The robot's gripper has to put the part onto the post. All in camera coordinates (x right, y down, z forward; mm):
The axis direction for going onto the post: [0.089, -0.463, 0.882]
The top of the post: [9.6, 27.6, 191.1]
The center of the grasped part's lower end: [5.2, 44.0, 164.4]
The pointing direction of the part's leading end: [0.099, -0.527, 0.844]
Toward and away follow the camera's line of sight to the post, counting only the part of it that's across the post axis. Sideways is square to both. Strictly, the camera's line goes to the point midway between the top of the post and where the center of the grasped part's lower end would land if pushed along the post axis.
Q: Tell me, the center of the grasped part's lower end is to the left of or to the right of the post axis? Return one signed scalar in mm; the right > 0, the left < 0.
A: -1.5

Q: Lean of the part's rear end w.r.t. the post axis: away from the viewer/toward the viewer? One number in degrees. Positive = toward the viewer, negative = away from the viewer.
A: -4

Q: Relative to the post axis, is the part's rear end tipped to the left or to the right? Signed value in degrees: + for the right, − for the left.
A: 0

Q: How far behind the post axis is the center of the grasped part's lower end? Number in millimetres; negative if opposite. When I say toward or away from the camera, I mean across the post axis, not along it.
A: +2.3
